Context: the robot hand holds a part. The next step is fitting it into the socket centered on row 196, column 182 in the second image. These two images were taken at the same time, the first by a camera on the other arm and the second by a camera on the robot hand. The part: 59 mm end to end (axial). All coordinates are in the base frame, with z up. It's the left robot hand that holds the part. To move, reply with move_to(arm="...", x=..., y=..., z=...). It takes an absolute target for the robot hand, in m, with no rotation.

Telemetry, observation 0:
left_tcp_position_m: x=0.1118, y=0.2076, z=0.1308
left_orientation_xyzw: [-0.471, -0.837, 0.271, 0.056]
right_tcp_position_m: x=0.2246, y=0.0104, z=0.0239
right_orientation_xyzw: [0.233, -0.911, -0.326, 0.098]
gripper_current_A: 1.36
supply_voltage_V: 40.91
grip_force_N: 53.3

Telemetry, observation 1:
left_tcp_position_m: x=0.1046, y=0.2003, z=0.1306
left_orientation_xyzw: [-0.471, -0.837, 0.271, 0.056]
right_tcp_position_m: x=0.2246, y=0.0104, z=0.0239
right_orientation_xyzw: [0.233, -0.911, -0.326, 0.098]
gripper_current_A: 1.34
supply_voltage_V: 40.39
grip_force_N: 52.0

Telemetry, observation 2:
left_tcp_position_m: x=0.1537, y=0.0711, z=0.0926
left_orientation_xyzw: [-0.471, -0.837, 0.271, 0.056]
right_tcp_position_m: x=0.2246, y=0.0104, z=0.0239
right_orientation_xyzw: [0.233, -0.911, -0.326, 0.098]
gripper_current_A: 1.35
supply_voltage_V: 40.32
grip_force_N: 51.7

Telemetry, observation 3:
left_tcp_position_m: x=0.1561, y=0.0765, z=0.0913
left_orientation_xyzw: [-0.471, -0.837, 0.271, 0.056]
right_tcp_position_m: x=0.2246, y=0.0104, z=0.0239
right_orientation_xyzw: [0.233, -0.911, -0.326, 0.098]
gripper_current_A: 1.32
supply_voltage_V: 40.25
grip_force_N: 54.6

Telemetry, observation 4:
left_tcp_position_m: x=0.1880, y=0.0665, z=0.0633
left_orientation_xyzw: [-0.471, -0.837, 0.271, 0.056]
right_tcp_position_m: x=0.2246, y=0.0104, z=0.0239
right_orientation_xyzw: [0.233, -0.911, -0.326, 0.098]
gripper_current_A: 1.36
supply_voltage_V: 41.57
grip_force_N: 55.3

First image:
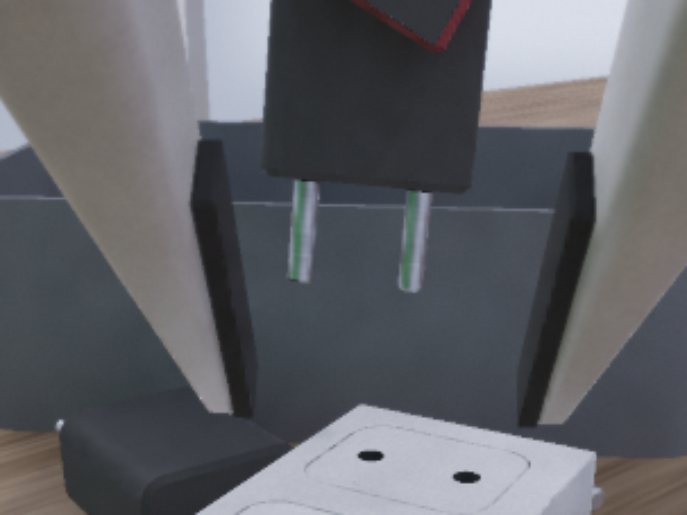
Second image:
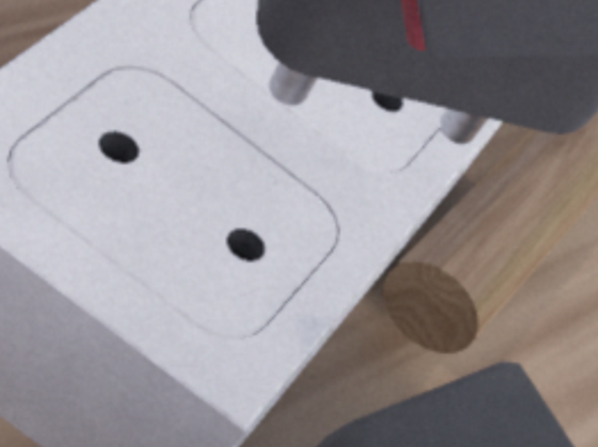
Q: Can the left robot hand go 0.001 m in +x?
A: move_to(arm="left", x=0.1890, y=0.0665, z=0.0633)
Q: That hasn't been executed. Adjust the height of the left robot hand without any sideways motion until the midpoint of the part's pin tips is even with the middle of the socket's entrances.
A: move_to(arm="left", x=0.1880, y=0.0665, z=0.0325)
